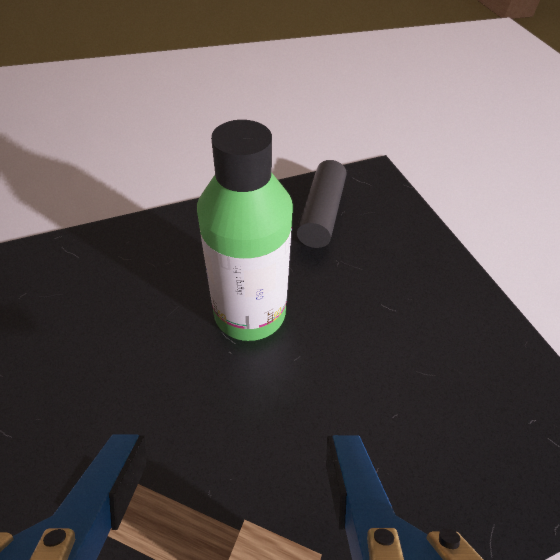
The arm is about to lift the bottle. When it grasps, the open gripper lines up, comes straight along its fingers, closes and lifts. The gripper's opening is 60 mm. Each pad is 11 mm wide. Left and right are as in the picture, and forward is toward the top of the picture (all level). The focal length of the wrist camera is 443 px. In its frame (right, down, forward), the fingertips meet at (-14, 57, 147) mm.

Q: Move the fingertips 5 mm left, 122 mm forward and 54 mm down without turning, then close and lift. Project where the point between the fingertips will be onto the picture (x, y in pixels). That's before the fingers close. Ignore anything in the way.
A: (245, 270)

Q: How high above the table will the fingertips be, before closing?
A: 55 mm

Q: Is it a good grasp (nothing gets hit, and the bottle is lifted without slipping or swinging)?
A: Yes.
